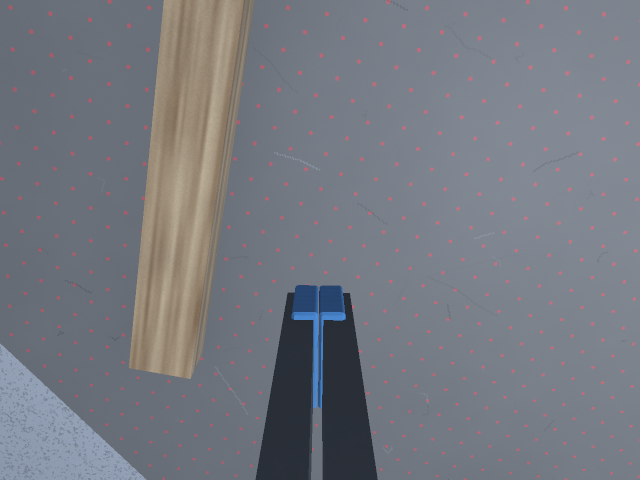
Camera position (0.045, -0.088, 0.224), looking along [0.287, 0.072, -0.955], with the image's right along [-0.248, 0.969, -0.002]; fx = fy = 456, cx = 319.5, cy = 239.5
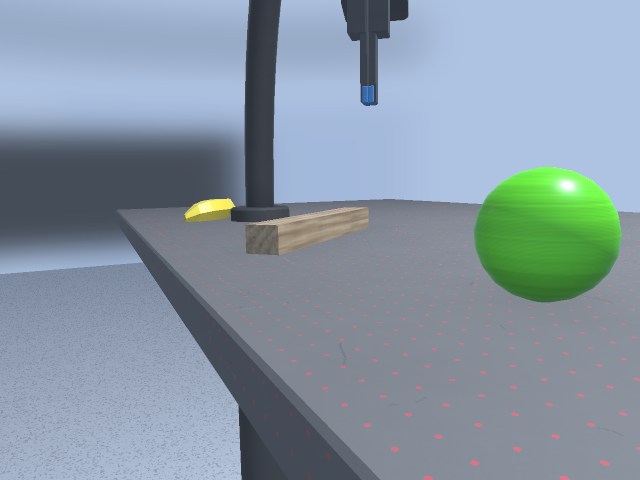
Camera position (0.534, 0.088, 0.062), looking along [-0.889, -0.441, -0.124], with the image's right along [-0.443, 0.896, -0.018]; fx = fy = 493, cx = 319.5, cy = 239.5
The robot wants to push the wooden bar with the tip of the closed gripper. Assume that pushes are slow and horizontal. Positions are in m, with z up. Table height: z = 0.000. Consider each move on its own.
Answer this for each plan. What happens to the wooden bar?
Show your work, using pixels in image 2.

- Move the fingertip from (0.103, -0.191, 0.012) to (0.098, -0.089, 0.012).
Center of mass: (319, 226)
Path: (263, 227) to (356, 230)
Looking along the push, its line passes 0.024 m right of the center of mass.
Pushing on the right turns it counterclockwise.
Answer: It slides, and turns counterclockwise by about 35° (seen from above).

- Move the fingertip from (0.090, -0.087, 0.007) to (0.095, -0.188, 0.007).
Center of mass: (319, 226)
Path: (361, 234) to (269, 232)
Looking along the push, its line passes 0.017 m left of the center of mass.
Pushing on the left turns it clockwise.
Answer: It slides, and turns clockwise by about 35° (seen from above).

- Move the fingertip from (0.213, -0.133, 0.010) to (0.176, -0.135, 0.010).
Center of mass: (319, 226)
Path: (249, 245) to (272, 239)
The line of the push goes through the center of mass.
That leaves almost no lever to turn it.
Answer: It slides along with almost no turn.

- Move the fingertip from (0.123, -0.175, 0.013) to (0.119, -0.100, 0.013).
Center of mass: (319, 226)
Path: (266, 228) to (336, 230)
Looking along the push, its line passes 0.045 m right of the center of mass.
Pushing on the right turns it counterclockwise.
Answer: It slides, and turns counterclockwise by about 30° (seen from above).

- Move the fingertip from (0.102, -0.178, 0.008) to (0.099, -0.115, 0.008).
Center of mass: (319, 226)
Path: (274, 232) to (331, 233)
Looking along the push, its line passes 0.024 m right of the center of mass.
Pushing on the right turns it counterclockwise.
Answer: It slides, and turns counterclockwise by about 20° (seen from above).
